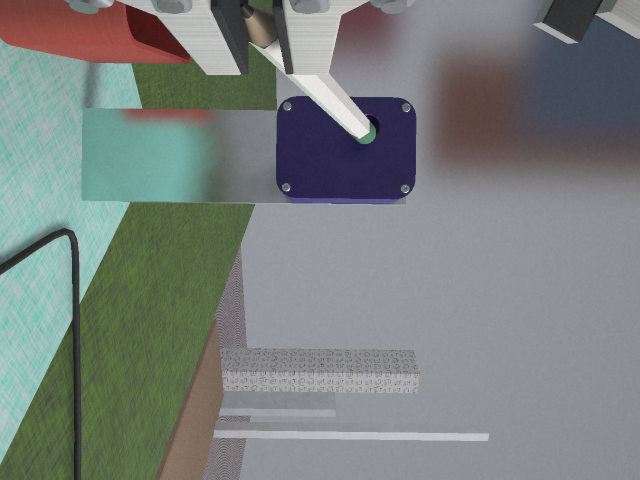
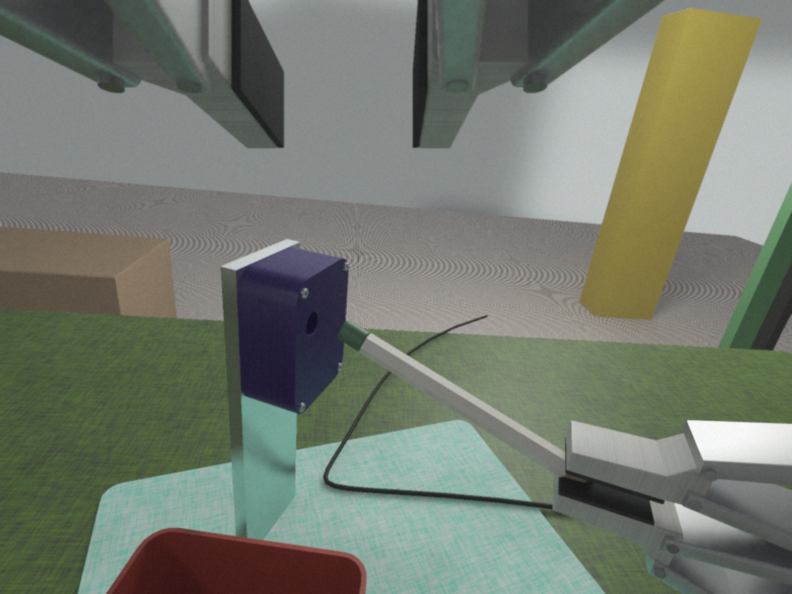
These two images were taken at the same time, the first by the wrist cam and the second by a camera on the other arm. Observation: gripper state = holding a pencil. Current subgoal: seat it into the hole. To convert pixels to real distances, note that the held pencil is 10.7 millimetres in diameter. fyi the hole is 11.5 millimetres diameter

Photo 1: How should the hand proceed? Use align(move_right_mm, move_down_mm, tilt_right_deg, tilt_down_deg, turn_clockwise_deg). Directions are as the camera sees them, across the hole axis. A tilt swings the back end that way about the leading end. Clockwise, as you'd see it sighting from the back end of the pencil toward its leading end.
align(2.6, -6.8, 18, 1, 0)

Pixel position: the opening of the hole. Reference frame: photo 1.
(368, 125)

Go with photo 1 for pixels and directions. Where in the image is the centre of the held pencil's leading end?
(365, 133)

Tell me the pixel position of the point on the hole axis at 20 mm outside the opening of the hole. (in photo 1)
(372, 116)

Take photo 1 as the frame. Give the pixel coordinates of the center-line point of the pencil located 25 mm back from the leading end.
(353, 120)

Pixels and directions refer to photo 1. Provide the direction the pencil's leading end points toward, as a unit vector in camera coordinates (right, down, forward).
[0.31, 0.03, 0.95]

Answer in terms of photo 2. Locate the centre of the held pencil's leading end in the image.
(342, 328)

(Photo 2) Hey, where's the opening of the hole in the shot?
(312, 323)

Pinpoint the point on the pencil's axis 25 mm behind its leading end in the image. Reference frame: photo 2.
(386, 355)

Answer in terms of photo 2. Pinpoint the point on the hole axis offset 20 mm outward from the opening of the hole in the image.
(351, 333)

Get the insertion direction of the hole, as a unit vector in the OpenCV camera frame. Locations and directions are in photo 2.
[-0.94, -0.22, 0.27]

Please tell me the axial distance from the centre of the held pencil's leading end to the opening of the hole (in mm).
12

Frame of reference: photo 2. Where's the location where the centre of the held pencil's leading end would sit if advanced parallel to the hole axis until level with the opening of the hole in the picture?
(319, 322)

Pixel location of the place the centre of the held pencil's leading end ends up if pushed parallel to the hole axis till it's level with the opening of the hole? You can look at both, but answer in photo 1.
(363, 139)

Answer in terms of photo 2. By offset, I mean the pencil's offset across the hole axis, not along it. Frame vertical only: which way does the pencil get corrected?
Toward the bottom

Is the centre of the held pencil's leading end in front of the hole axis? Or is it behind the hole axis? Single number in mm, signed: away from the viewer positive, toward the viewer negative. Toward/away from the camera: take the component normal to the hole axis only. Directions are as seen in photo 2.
7
